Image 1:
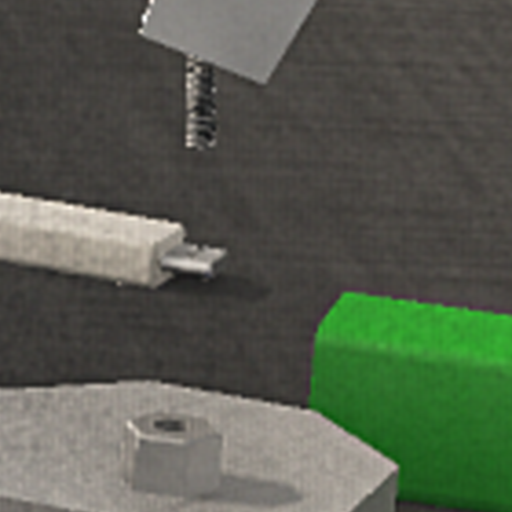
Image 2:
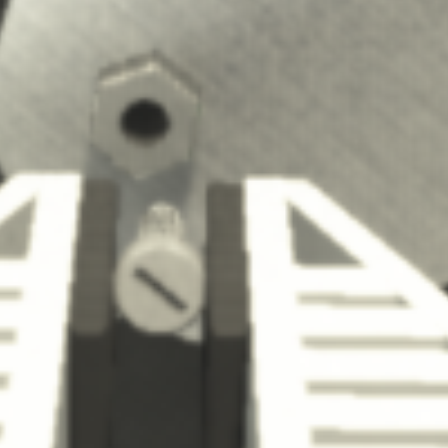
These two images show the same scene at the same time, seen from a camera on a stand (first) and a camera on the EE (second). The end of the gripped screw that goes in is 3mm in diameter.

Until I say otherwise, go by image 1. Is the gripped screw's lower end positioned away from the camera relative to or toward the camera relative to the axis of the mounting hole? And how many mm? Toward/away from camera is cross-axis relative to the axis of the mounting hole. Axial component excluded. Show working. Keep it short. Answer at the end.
Image 1: tip at (201, 144), mounting hole at (173, 425)
Image 2: tip at (161, 224), mounting hole at (144, 123)
Let g be the gap along the axis, d the offset away from image 1's camera, and s the offset to the right in image 1
s ≈ 0.2 mm
In image 1 it looks 27.9 mm out along the axis: 0.96 g + 0.29 d = 27.9
In image 2 it looks 1.6 mm across the axis (right is positive): 1.0 d + 0.05 s = 1.6
Solving: g = 28.6 mm, d = 1.6 mm
So: 1.6 mm away
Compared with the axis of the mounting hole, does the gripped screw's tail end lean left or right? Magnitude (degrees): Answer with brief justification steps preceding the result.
Tip at (201, 144)
10 mm back along its center line: (201, 47)
If it were straight, that would be at (211, 47)
The difference has a component of 9.3 px left
At about 10.0 px/mm, that's 9.3 / 10.0 = 0.9 mm
Its tail end leans asin(0.9 / 10) = 5° that way, so its tip points right
So: 5° left
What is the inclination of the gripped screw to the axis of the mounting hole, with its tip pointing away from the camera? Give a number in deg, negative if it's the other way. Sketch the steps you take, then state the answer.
If it were straight, the gripped screw would be seen about 76° from end-on
It's seen about 76° from end-on
Its tail end leans 76 - 76 = 0°
So: 0
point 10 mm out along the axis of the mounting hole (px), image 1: (182, 329)
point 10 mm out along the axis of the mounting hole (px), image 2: (142, 153)
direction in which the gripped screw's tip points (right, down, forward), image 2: [-0.04, -0.13, 0.99]
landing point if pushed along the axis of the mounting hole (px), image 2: (163, 125)
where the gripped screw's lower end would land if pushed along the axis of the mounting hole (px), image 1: (175, 421)
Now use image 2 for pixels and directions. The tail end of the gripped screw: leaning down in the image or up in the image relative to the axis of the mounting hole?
up
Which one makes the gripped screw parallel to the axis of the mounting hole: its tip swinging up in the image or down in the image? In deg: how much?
5° up
